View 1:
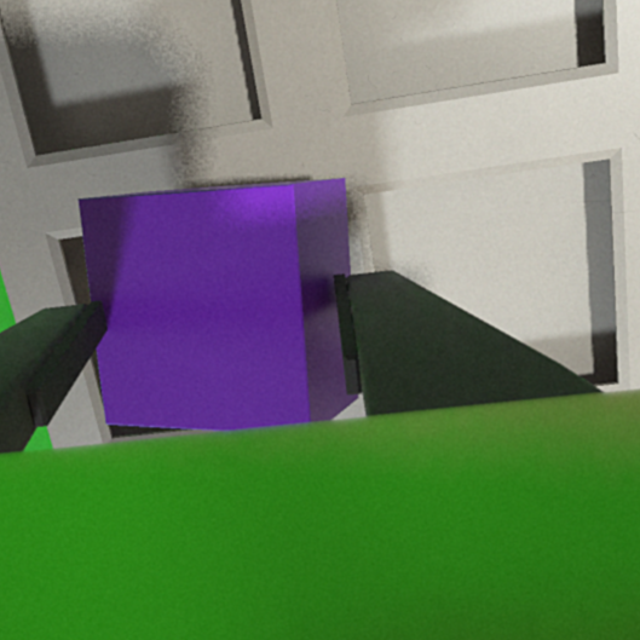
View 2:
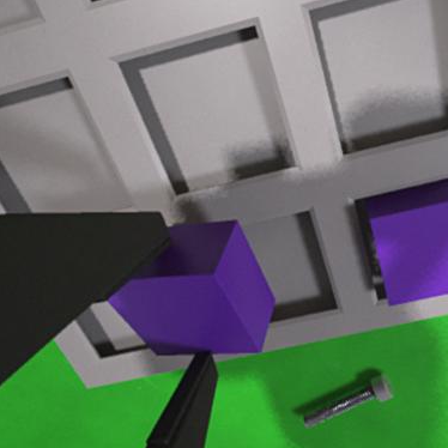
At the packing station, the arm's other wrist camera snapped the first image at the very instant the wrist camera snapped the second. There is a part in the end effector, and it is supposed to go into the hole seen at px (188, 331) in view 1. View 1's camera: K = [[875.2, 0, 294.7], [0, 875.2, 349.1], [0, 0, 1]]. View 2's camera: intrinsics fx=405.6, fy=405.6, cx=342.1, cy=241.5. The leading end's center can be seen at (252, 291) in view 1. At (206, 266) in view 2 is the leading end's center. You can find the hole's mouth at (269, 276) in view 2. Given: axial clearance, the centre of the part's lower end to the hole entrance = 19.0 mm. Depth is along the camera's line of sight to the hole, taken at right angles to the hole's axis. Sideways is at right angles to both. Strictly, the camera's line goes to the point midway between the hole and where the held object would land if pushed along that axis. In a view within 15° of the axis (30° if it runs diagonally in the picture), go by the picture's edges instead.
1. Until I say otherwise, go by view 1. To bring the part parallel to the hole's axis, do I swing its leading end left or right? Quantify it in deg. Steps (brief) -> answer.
Leading end at (252, 291)
20 mm back along its center line: (192, 313)
If it were straight, that would be at (232, 334)
The difference has a component of 45.4 px left
At about 7.0 px/mm, that's 45.4 / 7.0 = 6.5 mm
Its rear end leans asin(6.5 / 20) = 19° that way, so its leading end points right
So: 19° left
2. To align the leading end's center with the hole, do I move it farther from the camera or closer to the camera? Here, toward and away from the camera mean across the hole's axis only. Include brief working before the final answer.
View 1: leading end at (252, 291), hole at (188, 331)
View 2: leading end at (206, 266), hole at (269, 276)
Let g be the gap along the axis, d the offset away from view 1's camera, and s the offset to the right in view 1
s ≈ 6.6 mm
In view 1 it looks -11.1 mm out along the axis: 0.41 g + 0.91 d - 0.04 s = -11.1
In view 2 it looks 2.1 mm out along the axis: 0.52 g + 0.11 d - 0.85 s = 2.1
Solving: g = 19.2 mm, d = -20.5 mm
So: farther
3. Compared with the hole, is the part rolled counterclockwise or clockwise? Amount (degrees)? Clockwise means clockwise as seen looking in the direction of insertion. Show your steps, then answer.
Across its leading end, its midline runs from (243, 184) to (261, 394)
Matched to the hole, that would run from (238, 185) to (266, 394)
So it's rolled about 3° clockwise
So: 3° clockwise
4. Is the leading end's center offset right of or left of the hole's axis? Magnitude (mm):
6.6 mm right
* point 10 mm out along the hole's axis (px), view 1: (176, 351)
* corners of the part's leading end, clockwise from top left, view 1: (151, 191), (345, 177), (359, 397), (172, 390)
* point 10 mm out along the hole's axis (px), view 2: (265, 290)
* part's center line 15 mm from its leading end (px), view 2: (188, 305)
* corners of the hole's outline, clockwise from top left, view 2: (192, 238), (309, 211), (338, 310), (234, 332)
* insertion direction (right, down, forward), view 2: [-0.02, -0.43, 0.90]
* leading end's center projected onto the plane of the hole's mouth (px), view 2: (221, 240)
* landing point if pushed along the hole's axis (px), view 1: (267, 260)
